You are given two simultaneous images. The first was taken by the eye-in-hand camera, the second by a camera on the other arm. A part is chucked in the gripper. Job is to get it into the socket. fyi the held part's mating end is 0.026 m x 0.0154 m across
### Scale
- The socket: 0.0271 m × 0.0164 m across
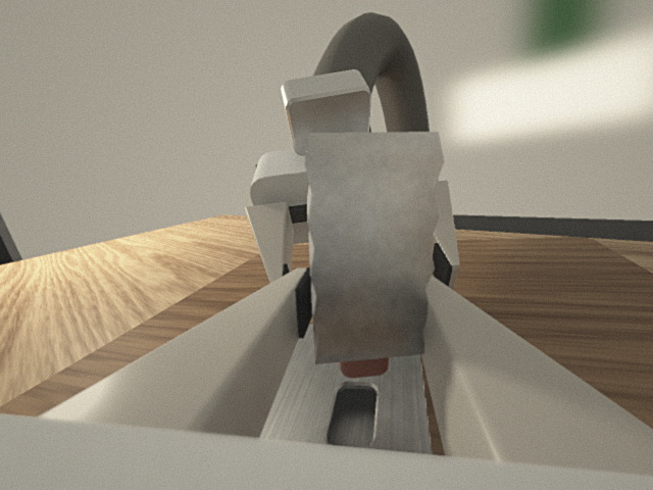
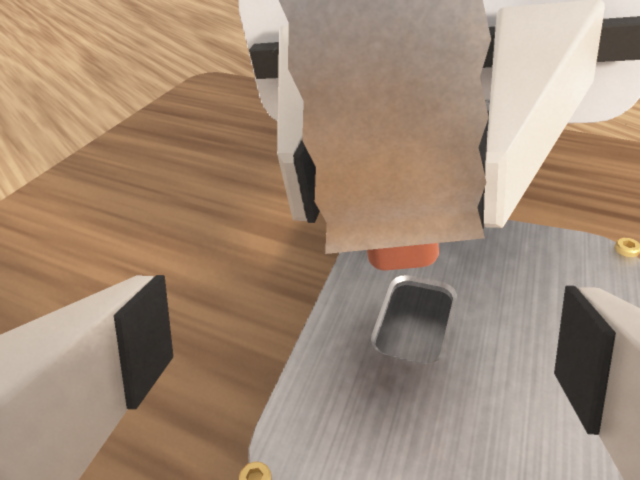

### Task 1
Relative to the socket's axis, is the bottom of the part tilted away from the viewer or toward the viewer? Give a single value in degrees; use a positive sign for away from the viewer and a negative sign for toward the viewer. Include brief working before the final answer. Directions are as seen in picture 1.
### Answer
If it were straight, the part would be seen about 53° from end-on
It's seen about 52° from end-on
Its top leans 53 - 52 = 1° toward the viewer, so its bottom points away from the viewer
Answer: 1
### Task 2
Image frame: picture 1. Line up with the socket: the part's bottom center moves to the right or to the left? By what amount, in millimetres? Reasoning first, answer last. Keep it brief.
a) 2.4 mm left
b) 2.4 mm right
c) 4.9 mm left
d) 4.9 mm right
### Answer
Bottom at [358, 350], socket at [353, 410]
Gap along the axis ≈ 26.8 mm
Pushed straight in, it lands at [366, 411]
Its miss has a component of 13.2 px to the right
Scale that way ≈ 2.67 px/mm
Offset = 13.2 / 2.67 = 4.9 mm
Answer: c
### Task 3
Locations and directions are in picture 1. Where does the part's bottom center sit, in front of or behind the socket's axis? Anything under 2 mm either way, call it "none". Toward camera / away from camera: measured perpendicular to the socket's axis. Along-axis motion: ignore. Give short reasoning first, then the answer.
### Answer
Picture 1: bottom at [358, 350], socket at [353, 410]
Picture 2: bottom at [400, 233], socket at [415, 316]
Let g be the gap along the axis, d the offset away from picture 1's camera, and s the offset to the right in picture 1
s ≈ 4.9 mm
In picture 1 it looks 17.4 mm out along the axis: 0.69 g + 0.73 d - 0.02 s = 17.4
In picture 2 it looks 18.6 mm out along the axis: 0.67 g - 0.74 d - 0.06 s = 18.6
Solving: g = 26.7 mm, d = -1.3 mm
Answer: none
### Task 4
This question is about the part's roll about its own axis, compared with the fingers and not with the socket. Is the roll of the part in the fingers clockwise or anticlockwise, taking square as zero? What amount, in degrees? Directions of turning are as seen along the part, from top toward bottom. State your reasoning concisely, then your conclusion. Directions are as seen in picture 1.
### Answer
Across its bottom, its midline runs from [337, 352] to [379, 348]
Square in the fingers, that would run from [337, 349] to [380, 352]
So it's rolled about 13° anticlockwise
Answer: Anticlockwise, 13°
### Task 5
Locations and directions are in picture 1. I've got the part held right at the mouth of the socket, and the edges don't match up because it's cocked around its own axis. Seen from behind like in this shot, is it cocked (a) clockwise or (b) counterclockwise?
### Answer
b
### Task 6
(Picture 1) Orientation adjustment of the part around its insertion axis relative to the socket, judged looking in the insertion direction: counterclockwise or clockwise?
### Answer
clockwise
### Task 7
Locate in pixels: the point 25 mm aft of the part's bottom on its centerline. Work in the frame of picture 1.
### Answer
[359, 284]
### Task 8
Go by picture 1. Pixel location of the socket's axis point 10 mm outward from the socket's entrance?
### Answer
[350, 389]
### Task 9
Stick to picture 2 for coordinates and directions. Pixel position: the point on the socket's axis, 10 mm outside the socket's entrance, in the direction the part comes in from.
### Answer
[417, 288]
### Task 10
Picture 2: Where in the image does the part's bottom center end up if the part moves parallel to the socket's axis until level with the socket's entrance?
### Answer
[396, 311]
